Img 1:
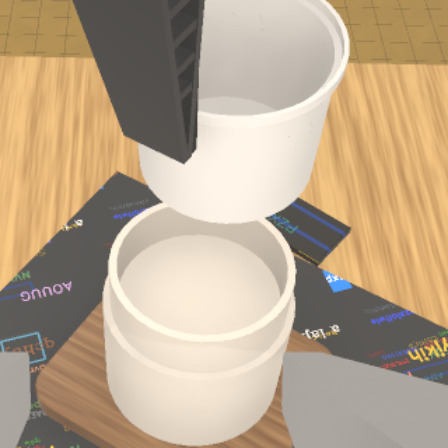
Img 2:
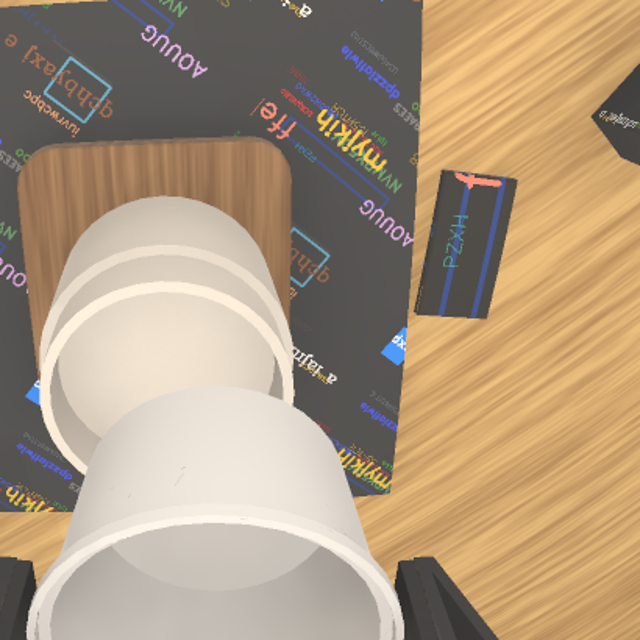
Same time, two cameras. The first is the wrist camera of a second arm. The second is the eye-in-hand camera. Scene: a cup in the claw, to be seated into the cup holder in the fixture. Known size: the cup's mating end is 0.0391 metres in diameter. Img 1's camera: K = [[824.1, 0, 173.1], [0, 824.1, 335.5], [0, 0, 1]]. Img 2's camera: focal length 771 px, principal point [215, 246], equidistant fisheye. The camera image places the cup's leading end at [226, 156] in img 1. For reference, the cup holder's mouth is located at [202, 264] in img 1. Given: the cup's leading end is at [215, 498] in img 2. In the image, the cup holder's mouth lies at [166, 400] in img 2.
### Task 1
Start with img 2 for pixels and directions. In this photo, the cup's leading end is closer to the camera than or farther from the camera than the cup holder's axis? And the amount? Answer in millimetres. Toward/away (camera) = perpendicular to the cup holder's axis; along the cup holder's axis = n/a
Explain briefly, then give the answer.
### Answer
Img 2: leading end at [215, 498], cup holder at [166, 400]
Img 1: leading end at [226, 156], cup holder at [202, 264]
Let g be the gap along the axis, d the offset away from img 2's camera, and s the offset to the right in img 2
s ≈ 7.1 mm
In img 2 it looks 15.0 mm out along the axis: 0.5 g + 0.86 d - 0.04 s = 15.0
In img 1 it looks 24.7 mm out along the axis: 0.64 g - 0.34 d + 0.69 s = 24.7
Solving: g = 30.9 mm, d = -0.2 mm
Final answer: closer, 0.2 mm
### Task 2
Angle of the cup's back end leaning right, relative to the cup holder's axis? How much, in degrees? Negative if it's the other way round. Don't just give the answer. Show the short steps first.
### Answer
Leading end at [215, 498]
20 mm back along its center line: [215, 590]
If it were straight, that would be at [225, 590]
The difference has a component of 9.6 px left
At about 7.8 px/mm, that's 9.6 / 7.8 = 1.2 mm
Its back end leans asin(1.2 / 20) = 3° that way, so its leading end points right
Final answer: -3
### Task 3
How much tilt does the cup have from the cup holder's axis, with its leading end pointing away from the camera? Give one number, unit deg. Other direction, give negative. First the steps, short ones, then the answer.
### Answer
If it were straight, the cup would be seen about 38° from end-on
It's seen about 37° from end-on
Its back end leans 38 - 37 = 1° closer to the camera, so its leading end points farther from the camera
Final answer: 1
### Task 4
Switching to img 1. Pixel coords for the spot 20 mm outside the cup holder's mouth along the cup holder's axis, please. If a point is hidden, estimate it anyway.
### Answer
[207, 209]
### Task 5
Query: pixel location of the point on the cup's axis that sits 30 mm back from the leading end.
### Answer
[233, 46]
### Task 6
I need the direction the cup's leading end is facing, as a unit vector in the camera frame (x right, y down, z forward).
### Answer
[0.00, 0.53, 0.85]
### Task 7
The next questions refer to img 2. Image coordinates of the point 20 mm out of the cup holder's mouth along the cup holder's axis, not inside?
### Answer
[167, 462]
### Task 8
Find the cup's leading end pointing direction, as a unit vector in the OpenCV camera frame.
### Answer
[0.00, -0.32, 0.95]
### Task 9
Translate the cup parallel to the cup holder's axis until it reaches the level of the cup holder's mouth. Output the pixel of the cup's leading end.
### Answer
[205, 397]
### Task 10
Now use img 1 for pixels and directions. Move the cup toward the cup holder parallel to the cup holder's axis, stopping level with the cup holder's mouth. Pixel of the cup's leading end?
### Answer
[215, 246]
